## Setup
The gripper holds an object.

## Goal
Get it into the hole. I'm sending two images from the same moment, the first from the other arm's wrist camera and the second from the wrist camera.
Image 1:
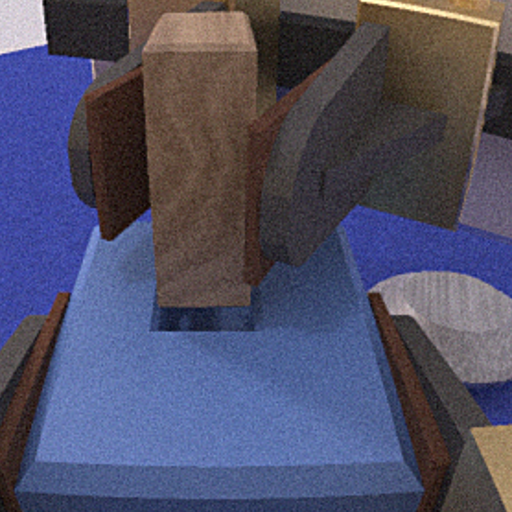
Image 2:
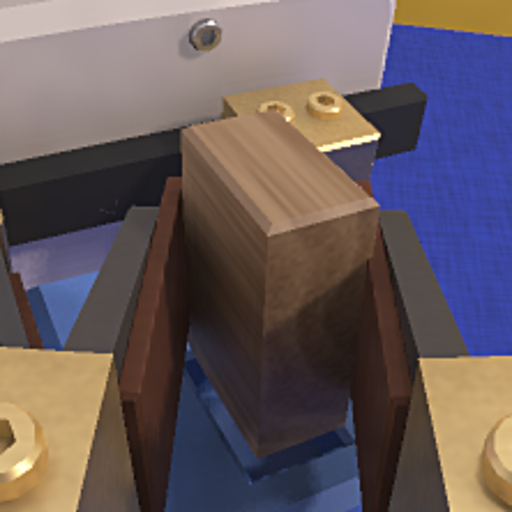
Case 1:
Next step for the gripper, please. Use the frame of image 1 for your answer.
It's lined up and straight, so guide it straight in.

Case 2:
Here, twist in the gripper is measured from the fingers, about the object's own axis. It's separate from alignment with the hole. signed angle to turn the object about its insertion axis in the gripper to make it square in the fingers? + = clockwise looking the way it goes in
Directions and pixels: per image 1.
+27°

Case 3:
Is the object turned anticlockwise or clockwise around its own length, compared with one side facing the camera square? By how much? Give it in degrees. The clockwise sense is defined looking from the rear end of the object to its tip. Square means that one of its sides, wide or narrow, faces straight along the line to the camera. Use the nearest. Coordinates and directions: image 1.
2° clockwise
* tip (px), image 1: (205, 265)
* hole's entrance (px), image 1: (207, 278)
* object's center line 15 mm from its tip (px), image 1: (203, 139)
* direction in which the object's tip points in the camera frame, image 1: [0.00, 0.82, 0.57]
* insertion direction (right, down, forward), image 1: [0.00, 0.82, 0.58]
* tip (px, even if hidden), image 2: (262, 387)
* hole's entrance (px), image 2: (259, 397)
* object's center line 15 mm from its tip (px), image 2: (268, 272)
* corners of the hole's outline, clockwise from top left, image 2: (181, 357), (265, 331), (346, 440), (252, 476)
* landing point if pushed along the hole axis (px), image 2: (261, 398)
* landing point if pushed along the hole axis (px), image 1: (205, 277)
